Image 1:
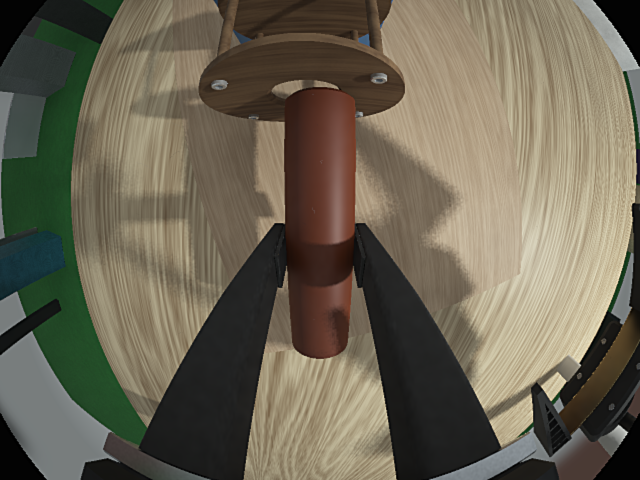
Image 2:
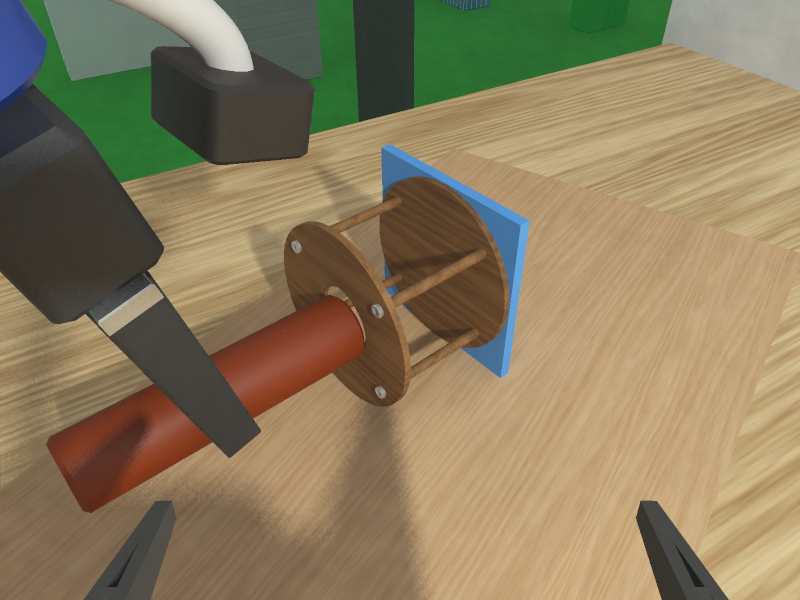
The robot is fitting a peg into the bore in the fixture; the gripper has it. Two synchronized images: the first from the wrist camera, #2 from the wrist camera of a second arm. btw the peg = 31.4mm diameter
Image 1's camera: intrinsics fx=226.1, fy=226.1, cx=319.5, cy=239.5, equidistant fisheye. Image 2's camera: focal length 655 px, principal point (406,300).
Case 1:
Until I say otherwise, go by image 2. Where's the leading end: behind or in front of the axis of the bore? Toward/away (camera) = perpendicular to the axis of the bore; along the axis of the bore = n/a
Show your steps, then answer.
Image 2: leading end at (346,324), bore at (341,318)
Image 1: leading end at (319,98), bore at (305,95)
Let g be the gap along the axis, d the offset away from image 2's camera, and s the offset downward in image 2
s ≈ 3.4 mm
In image 2 it looks -0.3 mm out along the axis: 0.91 g + 0.41 d = -0.3
In image 1 it looks 6.5 mm across the axis (right is positive): -0.64 d + 0.77 s = 6.5
Solving: g = 2.4 mm, d = -6.1 mm
Final answer: In front

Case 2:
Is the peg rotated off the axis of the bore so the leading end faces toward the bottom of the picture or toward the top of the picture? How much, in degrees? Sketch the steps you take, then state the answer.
Leading end at (346,324)
50 mm back along its center line: (249,377)
If it were straight, that would be at (249,377)
The difference has a component of 0.0 px toward the top of the picture
At about 2.41 px/mm, that's 0.0 / 2.41 = 0.0 mm
Its back end leans asin(0.0 / 50) = 0° that way
Final answer: 0°

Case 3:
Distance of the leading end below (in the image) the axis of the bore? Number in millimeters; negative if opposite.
3.4

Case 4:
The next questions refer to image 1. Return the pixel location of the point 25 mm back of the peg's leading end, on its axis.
(319,150)

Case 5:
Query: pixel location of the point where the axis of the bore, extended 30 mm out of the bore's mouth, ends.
(305,157)

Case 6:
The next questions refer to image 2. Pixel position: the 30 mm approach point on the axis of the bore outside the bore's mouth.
(287,347)

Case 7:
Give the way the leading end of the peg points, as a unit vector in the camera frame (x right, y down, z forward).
[0.76, -0.42, 0.50]

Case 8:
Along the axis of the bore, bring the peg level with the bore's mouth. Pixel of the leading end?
(350,322)

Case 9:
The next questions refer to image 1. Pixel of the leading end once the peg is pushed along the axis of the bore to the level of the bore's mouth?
(319,93)

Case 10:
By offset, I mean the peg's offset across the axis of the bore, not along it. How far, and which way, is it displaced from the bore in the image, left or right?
6.6 mm right

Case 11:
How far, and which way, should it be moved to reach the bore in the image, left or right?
6.6 mm left

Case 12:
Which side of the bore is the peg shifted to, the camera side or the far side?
The camera side, 2.4 mm.

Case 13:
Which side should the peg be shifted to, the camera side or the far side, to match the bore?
The far side, 2.4 mm.
